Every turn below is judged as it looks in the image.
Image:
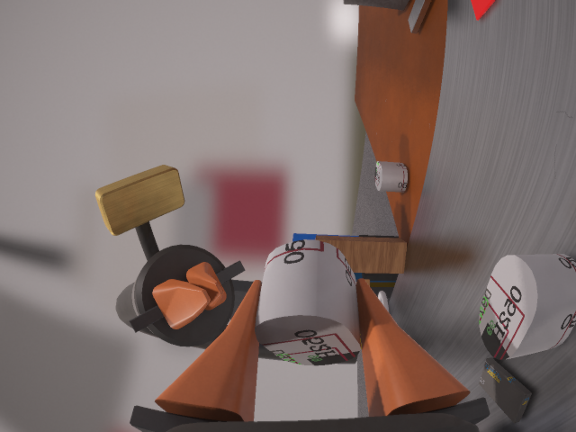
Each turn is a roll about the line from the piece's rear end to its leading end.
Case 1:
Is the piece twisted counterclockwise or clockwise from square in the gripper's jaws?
counterclockwise
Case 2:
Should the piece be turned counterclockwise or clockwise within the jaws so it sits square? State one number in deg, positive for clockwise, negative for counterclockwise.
26.1
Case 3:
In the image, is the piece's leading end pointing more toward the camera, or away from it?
away
